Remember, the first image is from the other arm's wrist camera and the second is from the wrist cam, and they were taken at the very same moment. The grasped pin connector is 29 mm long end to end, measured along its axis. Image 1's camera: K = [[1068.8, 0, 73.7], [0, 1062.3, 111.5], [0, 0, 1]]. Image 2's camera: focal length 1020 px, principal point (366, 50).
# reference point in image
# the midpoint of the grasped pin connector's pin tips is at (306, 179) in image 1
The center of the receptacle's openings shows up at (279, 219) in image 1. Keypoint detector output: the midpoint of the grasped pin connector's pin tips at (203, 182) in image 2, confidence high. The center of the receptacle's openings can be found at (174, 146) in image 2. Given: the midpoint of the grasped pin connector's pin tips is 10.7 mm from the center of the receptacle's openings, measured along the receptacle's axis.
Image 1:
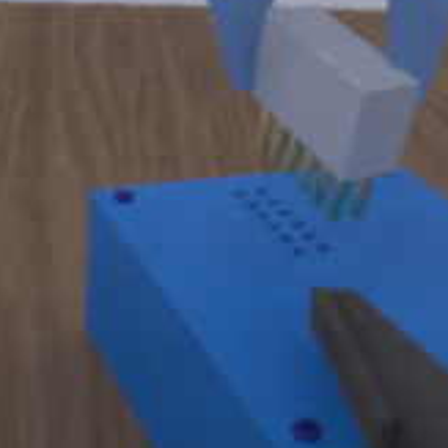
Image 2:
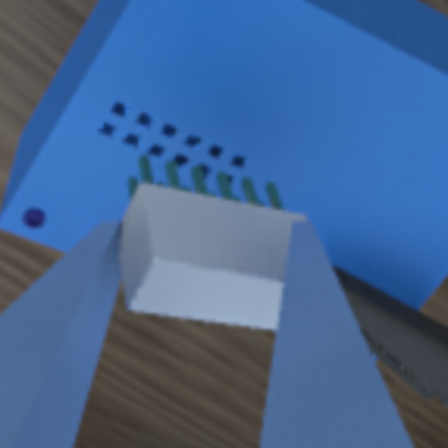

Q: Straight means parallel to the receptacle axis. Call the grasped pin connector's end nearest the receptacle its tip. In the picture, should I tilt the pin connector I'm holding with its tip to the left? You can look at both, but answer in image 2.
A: No
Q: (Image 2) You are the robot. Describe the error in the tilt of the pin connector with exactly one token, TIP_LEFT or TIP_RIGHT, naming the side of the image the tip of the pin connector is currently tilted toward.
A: TIP_LEFT
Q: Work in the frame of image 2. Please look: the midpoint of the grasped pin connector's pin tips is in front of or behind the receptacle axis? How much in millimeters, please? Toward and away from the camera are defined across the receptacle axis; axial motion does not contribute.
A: behind, 0.6 mm
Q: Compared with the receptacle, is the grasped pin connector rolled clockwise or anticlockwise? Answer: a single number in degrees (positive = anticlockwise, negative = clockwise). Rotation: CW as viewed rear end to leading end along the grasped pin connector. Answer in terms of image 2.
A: 6
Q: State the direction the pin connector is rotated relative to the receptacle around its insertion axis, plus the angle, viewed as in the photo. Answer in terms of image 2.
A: counterclockwise, 6°
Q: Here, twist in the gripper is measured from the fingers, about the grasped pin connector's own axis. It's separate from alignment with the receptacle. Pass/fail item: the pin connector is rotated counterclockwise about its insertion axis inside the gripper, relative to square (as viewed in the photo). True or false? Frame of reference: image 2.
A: False
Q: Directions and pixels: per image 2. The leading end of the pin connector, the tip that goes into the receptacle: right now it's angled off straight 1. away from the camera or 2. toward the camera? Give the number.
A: 2
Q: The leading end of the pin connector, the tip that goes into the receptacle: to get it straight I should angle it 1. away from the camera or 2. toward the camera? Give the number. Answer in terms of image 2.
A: 1
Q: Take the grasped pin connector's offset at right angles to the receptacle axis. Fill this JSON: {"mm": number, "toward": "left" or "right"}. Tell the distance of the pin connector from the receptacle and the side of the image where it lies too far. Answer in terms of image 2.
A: {"mm": 5.4, "toward": "right"}
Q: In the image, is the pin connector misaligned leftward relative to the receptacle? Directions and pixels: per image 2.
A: No
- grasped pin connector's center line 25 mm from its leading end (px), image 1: (335, 64)
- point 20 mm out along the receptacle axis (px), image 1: (290, 125)
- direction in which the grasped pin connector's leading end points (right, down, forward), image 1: [-0.09, 0.86, 0.50]
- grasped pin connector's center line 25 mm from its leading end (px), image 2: (228, 280)
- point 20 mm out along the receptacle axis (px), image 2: (171, 211)
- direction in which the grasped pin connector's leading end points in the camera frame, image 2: [-0.29, -0.54, 0.79]
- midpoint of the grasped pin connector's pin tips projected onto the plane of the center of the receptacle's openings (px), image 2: (203, 149)
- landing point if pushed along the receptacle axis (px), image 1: (301, 229)
